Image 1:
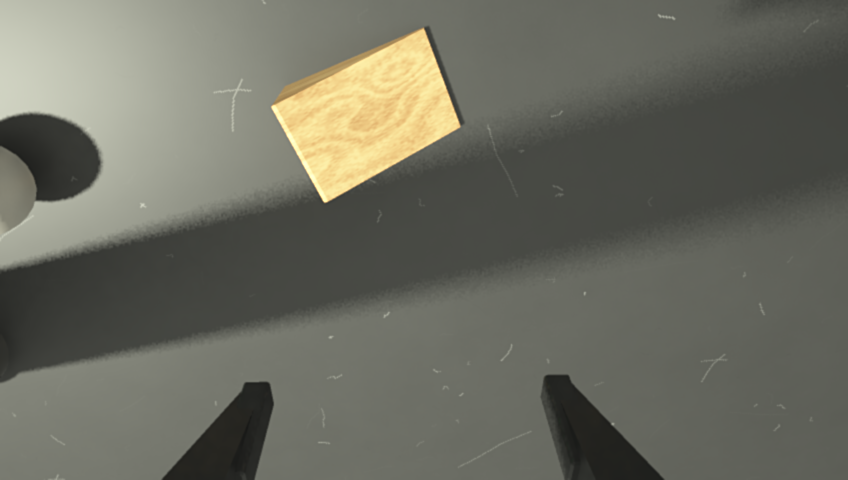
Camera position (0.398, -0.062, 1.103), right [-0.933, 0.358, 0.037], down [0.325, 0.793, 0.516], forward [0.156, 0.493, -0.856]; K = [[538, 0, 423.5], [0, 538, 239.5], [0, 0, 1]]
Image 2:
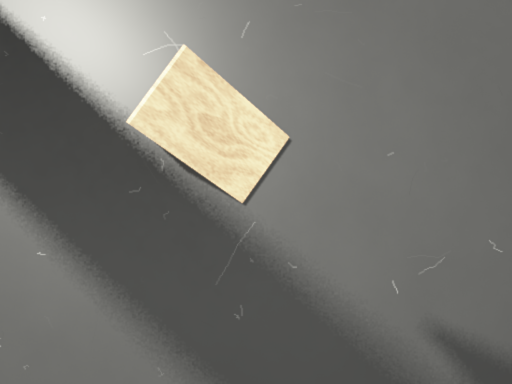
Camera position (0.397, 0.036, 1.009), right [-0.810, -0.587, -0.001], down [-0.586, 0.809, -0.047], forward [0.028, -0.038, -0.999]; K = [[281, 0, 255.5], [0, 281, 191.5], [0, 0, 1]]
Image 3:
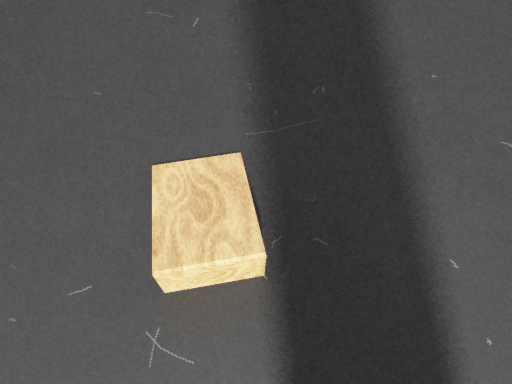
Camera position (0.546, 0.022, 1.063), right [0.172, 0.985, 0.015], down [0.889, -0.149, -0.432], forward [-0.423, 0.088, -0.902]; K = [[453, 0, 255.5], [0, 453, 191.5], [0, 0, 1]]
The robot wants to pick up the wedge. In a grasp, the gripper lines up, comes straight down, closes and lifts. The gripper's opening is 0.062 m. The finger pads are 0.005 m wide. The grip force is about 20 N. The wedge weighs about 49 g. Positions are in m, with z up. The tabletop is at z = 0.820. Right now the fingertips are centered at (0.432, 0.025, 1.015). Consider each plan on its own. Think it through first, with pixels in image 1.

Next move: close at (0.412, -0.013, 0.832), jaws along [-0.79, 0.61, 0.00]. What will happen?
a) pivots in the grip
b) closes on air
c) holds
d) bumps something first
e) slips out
Open fingertips: (348, 18) and (472, 56)
Their height above the table: 0.012 m
Way in: clear.
Between the pads: nothing. They close 0.005 m short of it.
Answer: b

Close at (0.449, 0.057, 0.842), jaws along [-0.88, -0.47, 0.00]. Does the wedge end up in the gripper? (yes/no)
Open fingertips: (361, 234) and (434, 154)
Their height above the table: 0.022 m
Way in: clear.
Between the pads: nothing. They close 0.013 m to the side of it.
Answer: no

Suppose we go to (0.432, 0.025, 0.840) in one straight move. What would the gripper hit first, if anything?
Path of the gripper's tip: (408, 389) to (404, 130)
Height above the table: 0.195 m to 0.020 m
After 0.166 m, a finger hits the wedge at (331, 143).
Answer: The wedge
